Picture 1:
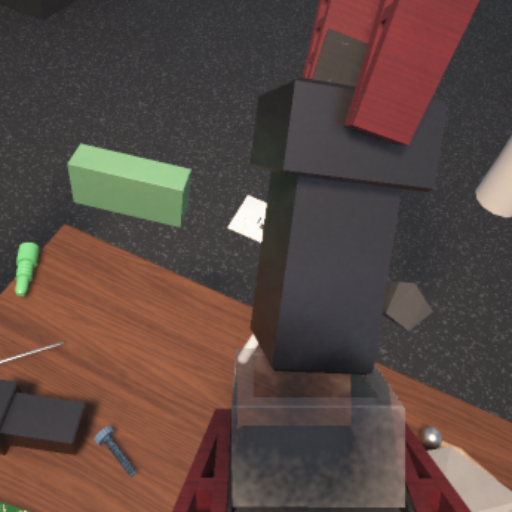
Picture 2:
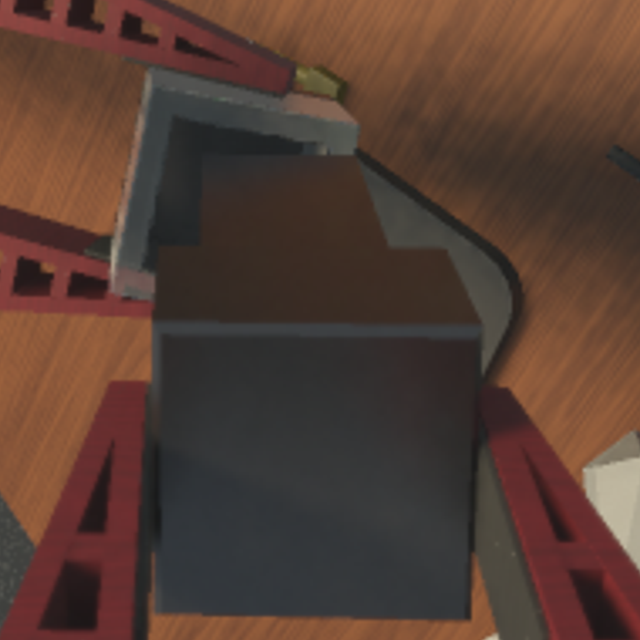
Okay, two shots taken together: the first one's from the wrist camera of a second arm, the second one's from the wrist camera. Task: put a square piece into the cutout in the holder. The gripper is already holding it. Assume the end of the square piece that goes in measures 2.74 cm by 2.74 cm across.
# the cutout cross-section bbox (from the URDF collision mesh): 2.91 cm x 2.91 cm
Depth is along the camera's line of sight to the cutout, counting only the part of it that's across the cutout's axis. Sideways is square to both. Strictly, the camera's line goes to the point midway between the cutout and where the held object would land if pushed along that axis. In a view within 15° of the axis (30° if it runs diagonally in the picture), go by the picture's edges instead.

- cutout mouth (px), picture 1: (307, 372)
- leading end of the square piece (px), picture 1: (306, 352)
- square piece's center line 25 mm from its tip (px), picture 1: (318, 266)
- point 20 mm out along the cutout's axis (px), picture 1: (307, 298)
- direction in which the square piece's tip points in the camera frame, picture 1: [-0.13, 0.99, 0.08]
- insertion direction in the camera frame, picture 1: [0.01, 1.00, 0.03]
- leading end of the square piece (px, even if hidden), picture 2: (277, 224)
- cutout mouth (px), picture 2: (235, 209)
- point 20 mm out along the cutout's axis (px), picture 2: (248, 244)
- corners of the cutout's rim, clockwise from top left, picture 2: (174, 117), (328, 147), (296, 300), (142, 271)
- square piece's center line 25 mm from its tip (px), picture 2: (287, 289)
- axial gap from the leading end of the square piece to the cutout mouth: 2.7 mm
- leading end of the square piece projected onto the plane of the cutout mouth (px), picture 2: (275, 219)
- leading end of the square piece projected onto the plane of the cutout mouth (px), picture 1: (306, 362)
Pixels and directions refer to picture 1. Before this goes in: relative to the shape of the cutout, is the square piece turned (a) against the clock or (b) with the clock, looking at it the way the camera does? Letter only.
a
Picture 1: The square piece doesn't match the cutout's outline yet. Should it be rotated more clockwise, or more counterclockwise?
It should be rotated more clockwise.
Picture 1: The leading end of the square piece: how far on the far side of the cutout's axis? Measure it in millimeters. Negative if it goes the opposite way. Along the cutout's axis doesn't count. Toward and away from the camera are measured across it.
7.6
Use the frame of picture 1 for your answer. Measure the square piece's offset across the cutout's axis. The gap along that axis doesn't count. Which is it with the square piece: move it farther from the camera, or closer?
Move it closer to the camera, 7.6 mm.
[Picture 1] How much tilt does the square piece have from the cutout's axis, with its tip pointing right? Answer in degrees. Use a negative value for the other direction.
-8
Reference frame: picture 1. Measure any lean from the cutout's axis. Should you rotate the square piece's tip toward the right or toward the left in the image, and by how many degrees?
Toward the right, 8°
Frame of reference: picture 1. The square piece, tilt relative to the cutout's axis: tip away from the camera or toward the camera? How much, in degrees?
away, 2°
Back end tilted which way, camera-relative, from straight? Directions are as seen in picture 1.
Toward the camera.
